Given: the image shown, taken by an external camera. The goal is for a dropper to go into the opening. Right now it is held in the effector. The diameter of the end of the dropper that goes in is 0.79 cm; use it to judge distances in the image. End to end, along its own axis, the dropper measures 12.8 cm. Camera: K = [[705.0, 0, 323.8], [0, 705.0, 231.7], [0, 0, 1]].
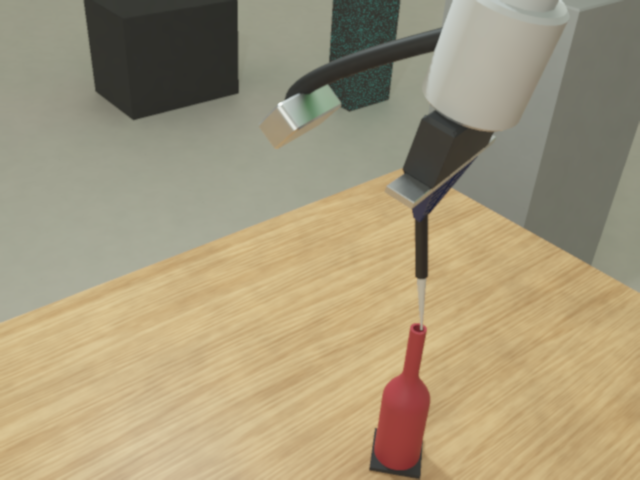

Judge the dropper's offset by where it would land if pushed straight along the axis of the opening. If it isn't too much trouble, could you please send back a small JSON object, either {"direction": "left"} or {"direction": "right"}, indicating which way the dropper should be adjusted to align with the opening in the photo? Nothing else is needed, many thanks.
{"direction": "left"}

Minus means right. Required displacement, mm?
2.6 mm

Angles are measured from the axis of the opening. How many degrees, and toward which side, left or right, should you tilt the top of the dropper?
9 degrees, right

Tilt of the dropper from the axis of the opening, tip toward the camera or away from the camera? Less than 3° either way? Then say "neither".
Toward

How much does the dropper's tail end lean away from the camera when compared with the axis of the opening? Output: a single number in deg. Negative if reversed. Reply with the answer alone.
+8

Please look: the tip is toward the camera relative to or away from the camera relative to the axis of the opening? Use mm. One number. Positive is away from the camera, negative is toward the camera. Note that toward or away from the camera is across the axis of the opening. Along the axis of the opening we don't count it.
-1.1

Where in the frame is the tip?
(421, 329)

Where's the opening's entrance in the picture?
(418, 328)

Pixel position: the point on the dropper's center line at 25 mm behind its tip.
(421, 303)

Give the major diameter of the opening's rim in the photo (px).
12 px

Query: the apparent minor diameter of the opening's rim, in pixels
7 px

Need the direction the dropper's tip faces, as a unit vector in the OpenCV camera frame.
[0.06, 0.91, 0.42]

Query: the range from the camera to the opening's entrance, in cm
59.7 cm

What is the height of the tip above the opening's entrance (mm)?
0.3 mm

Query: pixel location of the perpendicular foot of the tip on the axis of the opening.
(418, 328)

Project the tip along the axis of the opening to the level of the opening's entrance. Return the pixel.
(421, 329)
